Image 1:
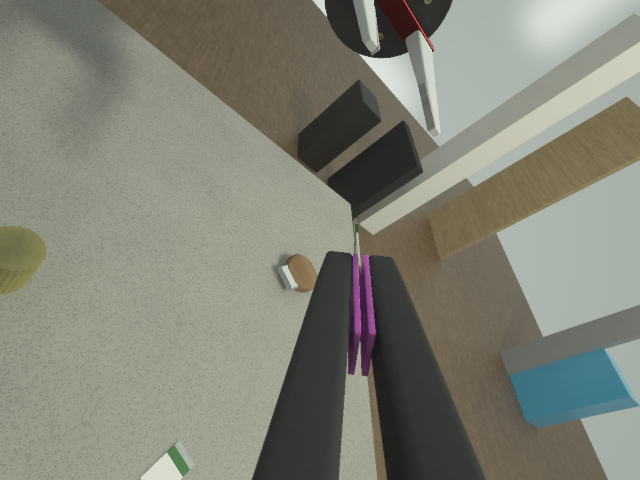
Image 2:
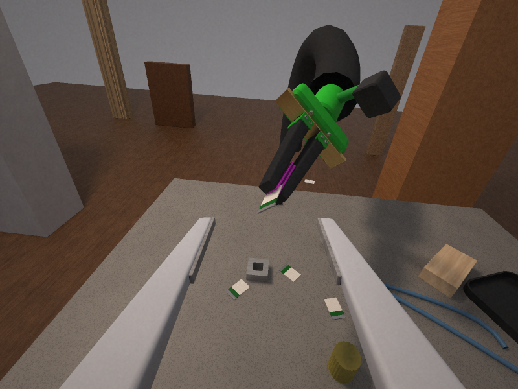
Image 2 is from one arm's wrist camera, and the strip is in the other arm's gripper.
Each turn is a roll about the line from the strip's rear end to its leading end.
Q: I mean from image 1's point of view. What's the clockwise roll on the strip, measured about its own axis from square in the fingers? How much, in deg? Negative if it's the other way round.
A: -5.0

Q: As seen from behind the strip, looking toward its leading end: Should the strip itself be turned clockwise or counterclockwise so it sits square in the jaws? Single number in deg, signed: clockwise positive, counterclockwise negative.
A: 5.0

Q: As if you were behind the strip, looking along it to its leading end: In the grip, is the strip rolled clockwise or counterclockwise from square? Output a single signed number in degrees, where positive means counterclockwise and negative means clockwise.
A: 5.0

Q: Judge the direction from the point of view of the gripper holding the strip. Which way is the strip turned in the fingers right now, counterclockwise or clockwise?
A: Counterclockwise
